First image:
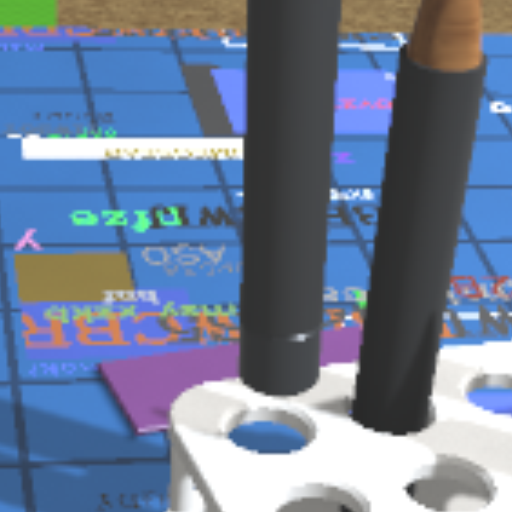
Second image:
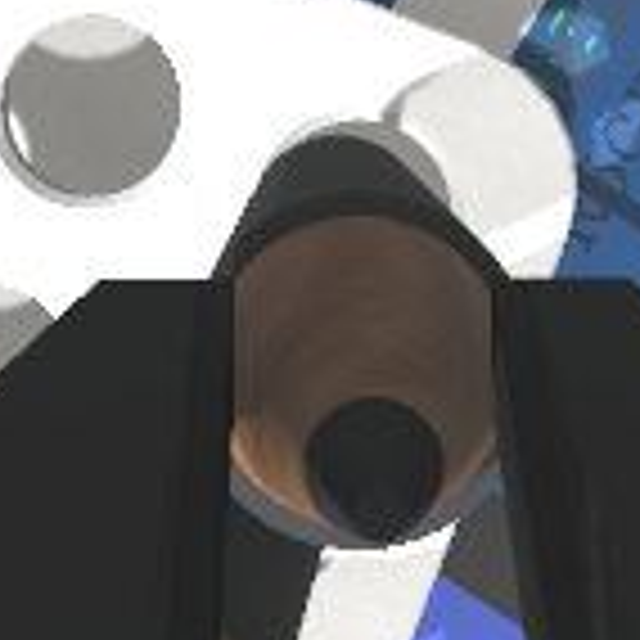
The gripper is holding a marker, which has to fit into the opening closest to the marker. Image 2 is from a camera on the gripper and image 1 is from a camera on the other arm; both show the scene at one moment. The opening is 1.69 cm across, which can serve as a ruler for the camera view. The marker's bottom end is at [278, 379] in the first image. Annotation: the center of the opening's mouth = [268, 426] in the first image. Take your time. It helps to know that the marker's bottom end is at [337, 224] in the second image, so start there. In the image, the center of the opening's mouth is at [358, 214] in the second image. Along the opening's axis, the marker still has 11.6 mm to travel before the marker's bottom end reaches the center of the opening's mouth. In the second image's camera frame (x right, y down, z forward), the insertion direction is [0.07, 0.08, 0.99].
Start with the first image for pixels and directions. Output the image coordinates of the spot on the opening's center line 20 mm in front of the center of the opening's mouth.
[276, 338]
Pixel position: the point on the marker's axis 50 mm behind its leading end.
[289, 125]
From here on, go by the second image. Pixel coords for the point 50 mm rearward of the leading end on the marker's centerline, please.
[345, 273]
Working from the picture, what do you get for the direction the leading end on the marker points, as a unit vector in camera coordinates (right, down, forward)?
[0.01, 0.08, 1.00]
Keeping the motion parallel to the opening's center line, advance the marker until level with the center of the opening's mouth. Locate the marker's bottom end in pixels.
[344, 215]
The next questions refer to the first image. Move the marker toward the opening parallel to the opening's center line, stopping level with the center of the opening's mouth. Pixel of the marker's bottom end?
[273, 429]
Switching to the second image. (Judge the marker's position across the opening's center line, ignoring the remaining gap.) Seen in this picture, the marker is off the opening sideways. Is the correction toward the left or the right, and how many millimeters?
Toward the right, 1.3 mm
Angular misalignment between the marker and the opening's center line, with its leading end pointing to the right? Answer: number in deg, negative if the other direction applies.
-4
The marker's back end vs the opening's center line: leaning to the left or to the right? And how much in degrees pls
Right, 4°
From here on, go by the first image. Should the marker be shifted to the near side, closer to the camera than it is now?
No
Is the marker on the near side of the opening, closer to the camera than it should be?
Yes
